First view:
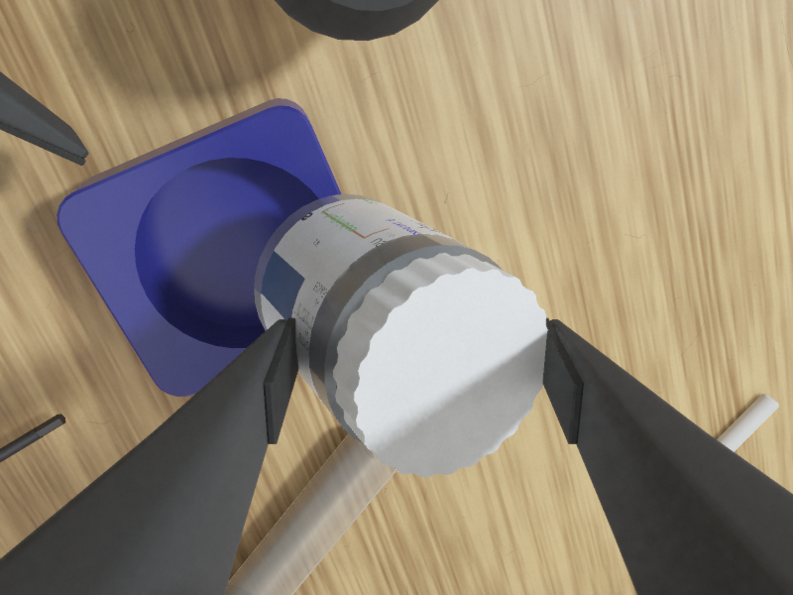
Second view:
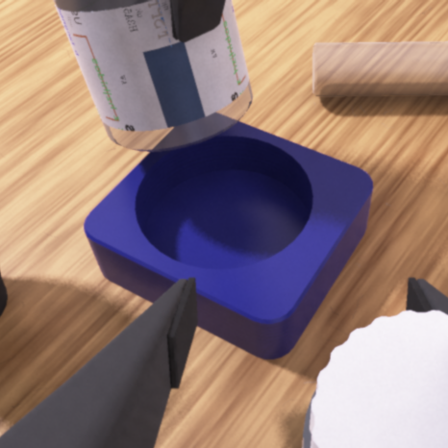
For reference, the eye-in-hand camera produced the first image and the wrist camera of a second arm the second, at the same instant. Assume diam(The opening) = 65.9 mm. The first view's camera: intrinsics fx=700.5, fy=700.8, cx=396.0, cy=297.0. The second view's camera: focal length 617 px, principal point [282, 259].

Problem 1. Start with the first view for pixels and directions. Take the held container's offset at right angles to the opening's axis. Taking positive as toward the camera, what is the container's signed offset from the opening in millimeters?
-5 mm
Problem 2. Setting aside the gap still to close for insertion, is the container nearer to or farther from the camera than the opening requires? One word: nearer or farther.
farther
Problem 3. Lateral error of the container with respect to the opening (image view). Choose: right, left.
Right
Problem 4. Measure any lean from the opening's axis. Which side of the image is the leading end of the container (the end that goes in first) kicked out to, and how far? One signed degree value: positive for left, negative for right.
17.2°
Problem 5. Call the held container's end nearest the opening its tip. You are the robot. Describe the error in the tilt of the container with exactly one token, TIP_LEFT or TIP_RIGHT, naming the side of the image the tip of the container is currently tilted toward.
TIP_LEFT
